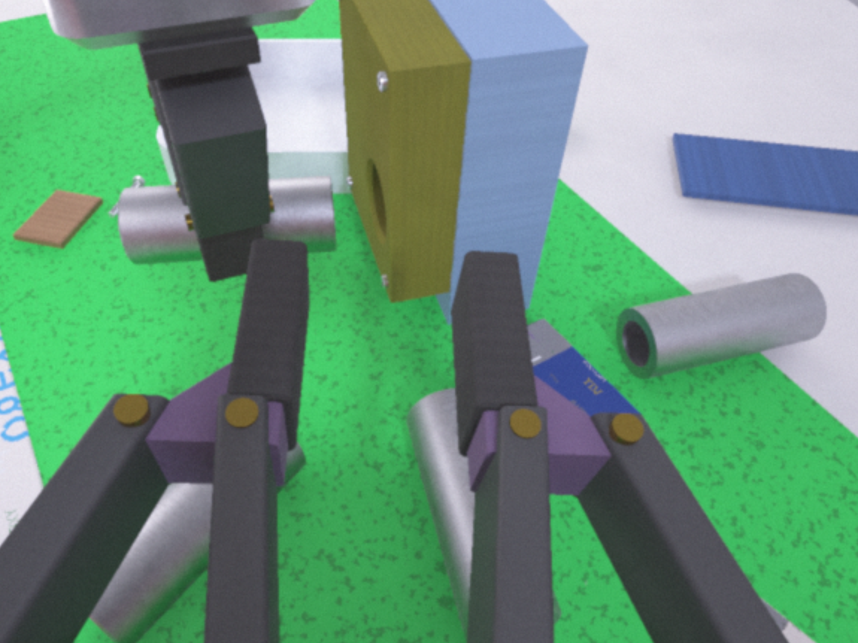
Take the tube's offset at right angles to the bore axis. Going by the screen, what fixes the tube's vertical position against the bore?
Bring it higher
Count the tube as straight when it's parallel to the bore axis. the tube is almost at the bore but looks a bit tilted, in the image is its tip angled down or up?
its tip is angled down.
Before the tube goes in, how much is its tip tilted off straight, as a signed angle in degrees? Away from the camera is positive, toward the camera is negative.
-8°
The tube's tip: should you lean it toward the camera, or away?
away
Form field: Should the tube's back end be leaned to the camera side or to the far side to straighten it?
The back end should be leaned 8° to the camera side.
